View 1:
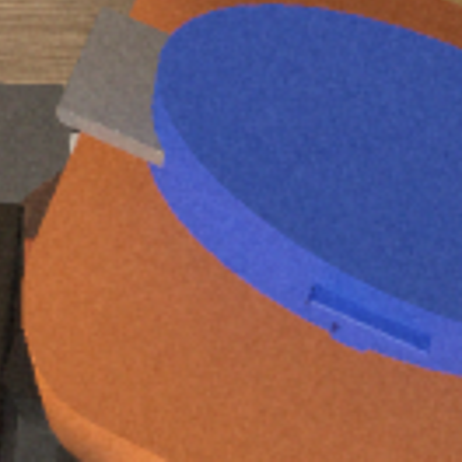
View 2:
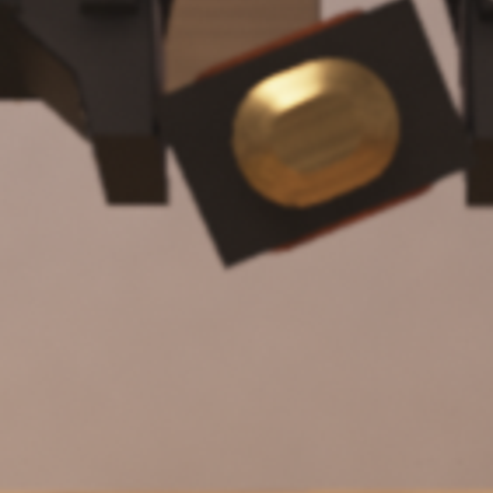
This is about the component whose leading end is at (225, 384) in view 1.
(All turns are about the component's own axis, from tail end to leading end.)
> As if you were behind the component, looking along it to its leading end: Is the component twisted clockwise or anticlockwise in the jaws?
clockwise
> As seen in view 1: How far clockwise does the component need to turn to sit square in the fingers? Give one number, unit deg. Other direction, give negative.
-22
